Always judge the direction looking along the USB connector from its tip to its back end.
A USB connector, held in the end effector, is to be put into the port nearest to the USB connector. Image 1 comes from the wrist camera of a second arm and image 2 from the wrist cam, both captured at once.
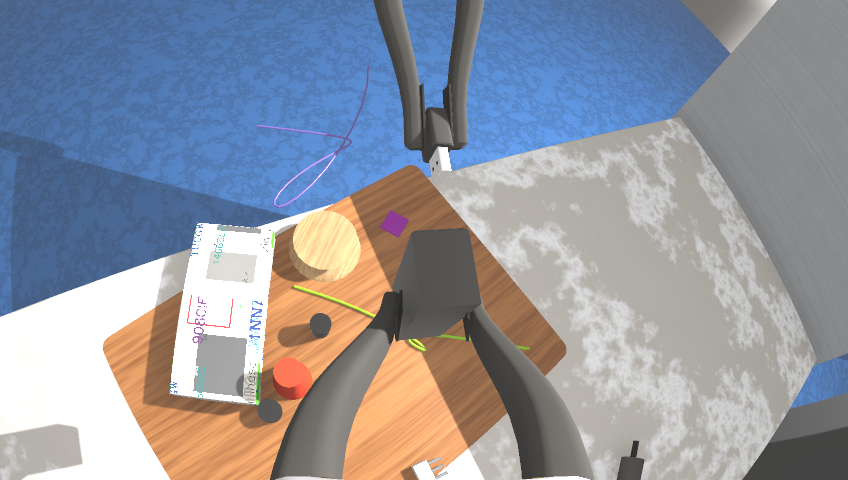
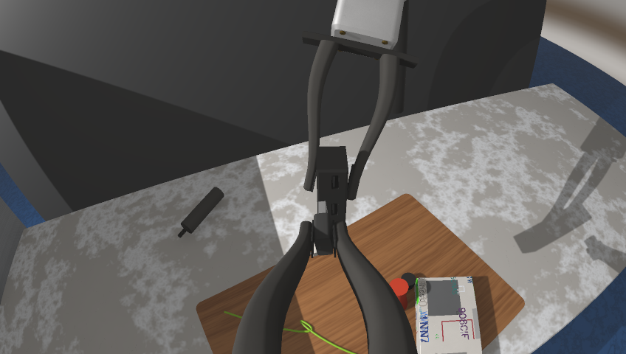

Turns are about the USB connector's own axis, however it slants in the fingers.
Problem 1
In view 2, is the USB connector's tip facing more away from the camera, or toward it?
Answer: Away
